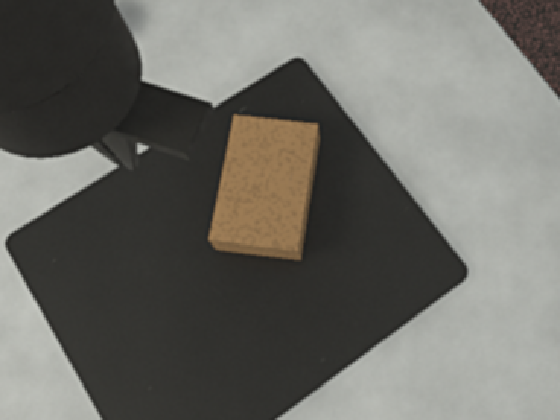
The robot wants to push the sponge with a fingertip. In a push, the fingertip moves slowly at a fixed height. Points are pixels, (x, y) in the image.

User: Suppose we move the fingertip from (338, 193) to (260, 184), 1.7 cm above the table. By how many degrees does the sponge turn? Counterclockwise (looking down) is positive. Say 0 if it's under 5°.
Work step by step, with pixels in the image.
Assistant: In the image, it goes mostly left.
The center of mass is at (267, 186).
The push's line passes through the center of mass.
Pushing left, through the center of mass, slides it with almost no turn.
Answer: 0
